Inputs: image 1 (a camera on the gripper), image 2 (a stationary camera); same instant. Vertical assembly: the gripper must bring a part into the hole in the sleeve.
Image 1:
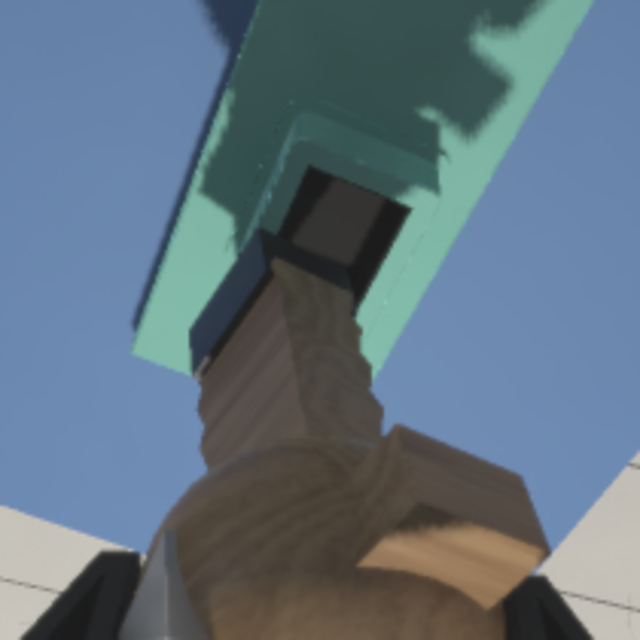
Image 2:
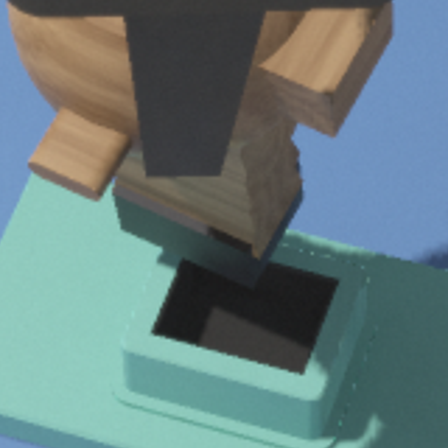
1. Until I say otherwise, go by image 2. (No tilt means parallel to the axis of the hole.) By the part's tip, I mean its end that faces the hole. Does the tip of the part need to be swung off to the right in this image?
No.
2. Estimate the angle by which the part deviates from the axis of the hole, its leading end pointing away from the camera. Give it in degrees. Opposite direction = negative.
10.4
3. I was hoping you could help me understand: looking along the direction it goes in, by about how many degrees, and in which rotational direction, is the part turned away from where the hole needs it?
10.0° clockwise
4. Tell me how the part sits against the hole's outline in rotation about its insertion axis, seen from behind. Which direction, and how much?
Clockwise, 10.0 degrees
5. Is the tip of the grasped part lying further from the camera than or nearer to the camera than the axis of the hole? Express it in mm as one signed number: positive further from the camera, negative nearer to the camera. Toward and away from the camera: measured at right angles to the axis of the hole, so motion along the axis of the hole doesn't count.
9.9
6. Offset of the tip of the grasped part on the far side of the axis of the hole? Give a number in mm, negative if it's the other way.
9.9
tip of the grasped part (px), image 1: (265, 296)
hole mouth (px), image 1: (330, 248)
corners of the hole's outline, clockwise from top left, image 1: (310, 169), (408, 209), (348, 321), (257, 285)
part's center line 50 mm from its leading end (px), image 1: (301, 522)
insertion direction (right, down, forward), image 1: [0.10, -0.63, 0.77]
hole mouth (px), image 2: (245, 306)
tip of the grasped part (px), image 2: (213, 217)
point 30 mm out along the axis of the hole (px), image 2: (244, 185)
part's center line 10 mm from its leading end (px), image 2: (207, 187)
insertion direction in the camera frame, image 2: [0.02, 0.53, 0.85]
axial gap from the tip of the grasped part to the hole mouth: 9.1 mm
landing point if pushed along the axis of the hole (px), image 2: (213, 253)
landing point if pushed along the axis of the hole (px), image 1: (269, 269)
